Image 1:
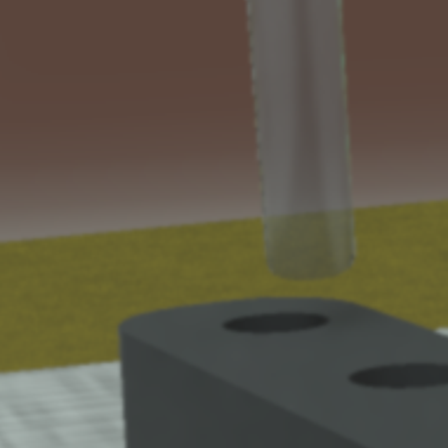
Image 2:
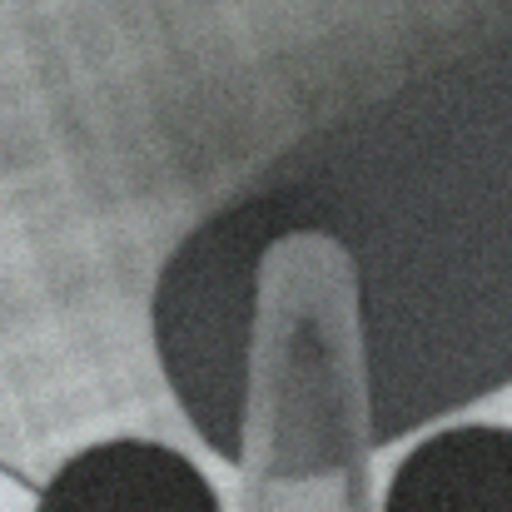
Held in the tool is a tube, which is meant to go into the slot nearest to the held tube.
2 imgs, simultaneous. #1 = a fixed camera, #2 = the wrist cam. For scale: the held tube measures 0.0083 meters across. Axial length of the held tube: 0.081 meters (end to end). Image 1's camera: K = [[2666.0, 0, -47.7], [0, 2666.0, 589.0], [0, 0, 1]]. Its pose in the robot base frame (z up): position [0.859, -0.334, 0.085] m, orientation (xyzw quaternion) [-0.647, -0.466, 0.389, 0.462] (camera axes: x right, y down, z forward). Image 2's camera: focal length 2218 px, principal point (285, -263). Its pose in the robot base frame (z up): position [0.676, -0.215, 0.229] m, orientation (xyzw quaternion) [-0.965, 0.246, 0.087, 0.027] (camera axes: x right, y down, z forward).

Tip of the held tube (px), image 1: (311, 266)
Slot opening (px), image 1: (276, 322)
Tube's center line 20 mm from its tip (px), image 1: (297, 57)
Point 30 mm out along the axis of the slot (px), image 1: (263, 1)
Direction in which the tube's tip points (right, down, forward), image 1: [0.12, 0.90, 0.43]
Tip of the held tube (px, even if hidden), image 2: (307, 278)
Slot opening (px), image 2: (306, 305)
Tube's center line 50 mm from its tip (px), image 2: (307, 473)
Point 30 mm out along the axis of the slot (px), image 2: (237, 403)
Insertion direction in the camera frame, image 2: [0.18, 0.01, 0.98]
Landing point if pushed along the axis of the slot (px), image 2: (317, 264)
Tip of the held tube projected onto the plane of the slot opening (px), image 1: (313, 323)

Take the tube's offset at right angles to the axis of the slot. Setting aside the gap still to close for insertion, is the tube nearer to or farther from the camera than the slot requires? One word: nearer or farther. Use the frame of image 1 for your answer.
nearer

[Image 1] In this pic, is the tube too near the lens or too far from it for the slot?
Too near

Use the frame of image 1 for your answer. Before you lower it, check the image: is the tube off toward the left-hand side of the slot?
No

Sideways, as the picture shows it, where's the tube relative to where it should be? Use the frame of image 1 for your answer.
Too far right

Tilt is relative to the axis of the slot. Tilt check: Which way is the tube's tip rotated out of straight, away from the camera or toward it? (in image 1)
The tip is rotated 10° away from the camera.

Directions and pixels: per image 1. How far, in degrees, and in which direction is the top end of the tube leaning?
2° to the left

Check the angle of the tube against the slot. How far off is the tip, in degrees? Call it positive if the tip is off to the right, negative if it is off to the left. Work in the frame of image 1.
+2°
